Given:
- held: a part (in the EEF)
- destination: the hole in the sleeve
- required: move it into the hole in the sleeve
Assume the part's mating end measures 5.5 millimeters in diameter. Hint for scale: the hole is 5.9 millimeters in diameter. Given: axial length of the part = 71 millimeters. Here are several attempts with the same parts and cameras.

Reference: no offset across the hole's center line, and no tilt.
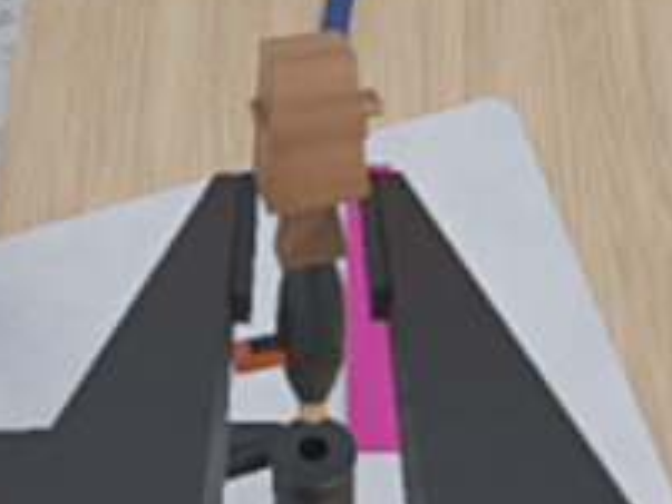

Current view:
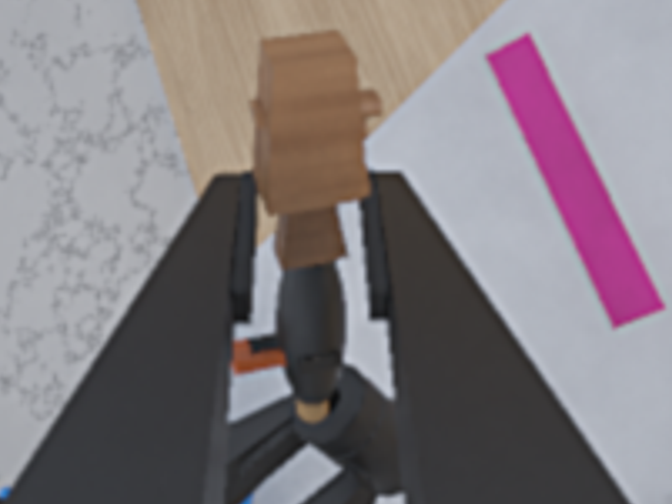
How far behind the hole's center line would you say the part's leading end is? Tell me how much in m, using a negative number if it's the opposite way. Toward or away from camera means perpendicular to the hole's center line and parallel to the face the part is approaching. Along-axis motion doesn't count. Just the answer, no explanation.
-0.0034
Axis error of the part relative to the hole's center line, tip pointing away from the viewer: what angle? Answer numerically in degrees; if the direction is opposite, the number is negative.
20
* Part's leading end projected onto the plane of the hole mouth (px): (327, 421)
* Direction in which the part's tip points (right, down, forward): [0.00, 0.81, 0.58]

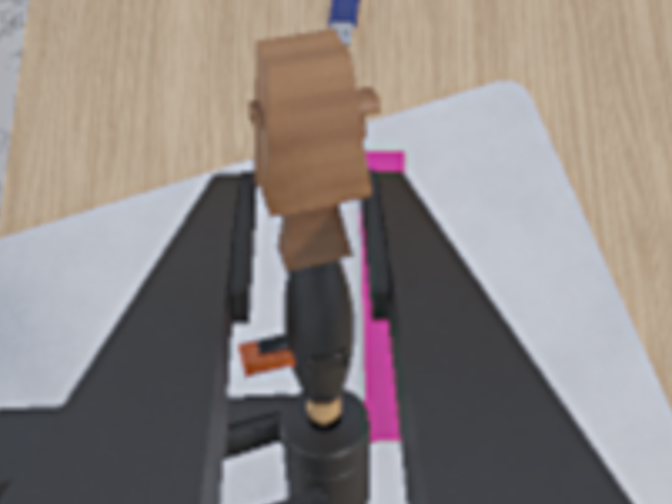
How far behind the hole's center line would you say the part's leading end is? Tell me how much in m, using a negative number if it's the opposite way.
0.0000
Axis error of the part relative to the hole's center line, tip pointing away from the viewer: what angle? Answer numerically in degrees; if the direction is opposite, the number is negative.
0
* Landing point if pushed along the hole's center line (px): (324, 418)
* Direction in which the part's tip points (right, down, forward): [0.03, 0.81, 0.58]

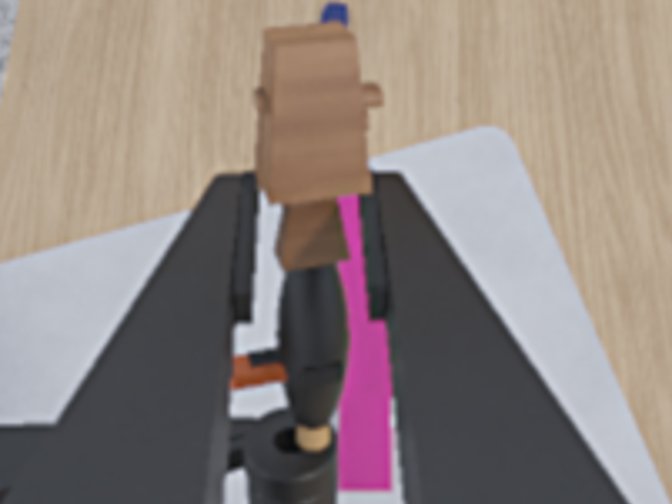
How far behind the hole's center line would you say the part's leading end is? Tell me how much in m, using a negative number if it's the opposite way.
0.0000
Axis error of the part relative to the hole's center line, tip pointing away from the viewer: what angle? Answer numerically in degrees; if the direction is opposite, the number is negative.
-4
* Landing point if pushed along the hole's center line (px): (313, 439)
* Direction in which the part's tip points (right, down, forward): [0.00, 0.89, 0.46]
